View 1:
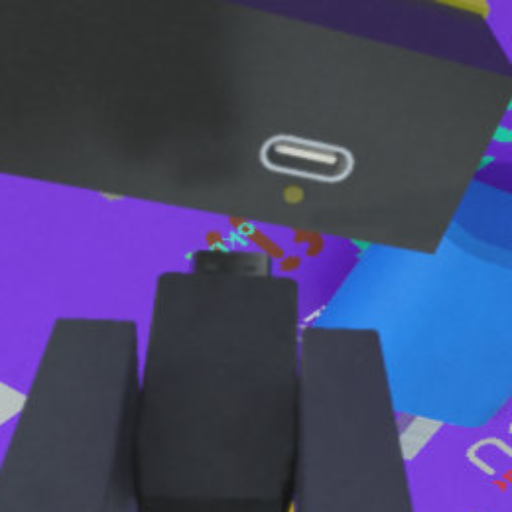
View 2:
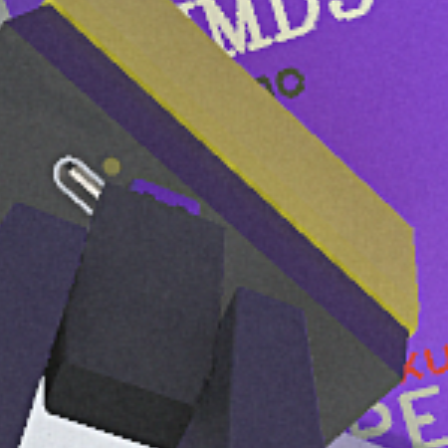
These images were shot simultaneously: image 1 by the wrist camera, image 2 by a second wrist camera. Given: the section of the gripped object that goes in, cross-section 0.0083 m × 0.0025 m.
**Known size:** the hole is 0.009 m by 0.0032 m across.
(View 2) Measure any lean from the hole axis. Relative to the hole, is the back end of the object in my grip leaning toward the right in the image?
Yes

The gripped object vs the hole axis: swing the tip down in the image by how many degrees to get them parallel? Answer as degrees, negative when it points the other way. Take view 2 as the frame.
8

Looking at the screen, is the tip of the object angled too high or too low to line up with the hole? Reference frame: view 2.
Too high

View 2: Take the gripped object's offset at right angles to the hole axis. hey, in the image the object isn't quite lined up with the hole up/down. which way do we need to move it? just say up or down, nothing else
down

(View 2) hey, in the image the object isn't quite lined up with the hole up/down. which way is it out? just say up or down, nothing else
up

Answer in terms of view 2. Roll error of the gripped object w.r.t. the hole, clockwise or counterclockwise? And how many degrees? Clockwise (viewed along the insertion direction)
counterclockwise, 17°

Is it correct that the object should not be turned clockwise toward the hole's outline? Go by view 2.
No

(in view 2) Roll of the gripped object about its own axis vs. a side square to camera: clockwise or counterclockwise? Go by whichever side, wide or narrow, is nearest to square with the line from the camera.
clockwise
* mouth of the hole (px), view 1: (307, 158)
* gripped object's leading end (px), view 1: (231, 260)
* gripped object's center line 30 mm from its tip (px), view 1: (216, 459)
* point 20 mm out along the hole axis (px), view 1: (350, 278)
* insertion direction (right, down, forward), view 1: [-0.26, -0.68, 0.68]
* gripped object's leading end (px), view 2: (163, 198)
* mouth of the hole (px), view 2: (90, 192)
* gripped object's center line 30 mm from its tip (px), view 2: (130, 355)
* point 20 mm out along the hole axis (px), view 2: (26, 251)
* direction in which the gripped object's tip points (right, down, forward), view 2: [0.00, -0.57, 0.82]
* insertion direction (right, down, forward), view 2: [0.16, -0.44, 0.88]
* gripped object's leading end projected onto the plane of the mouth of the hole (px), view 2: (180, 178)
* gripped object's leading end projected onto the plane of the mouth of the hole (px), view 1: (219, 215)
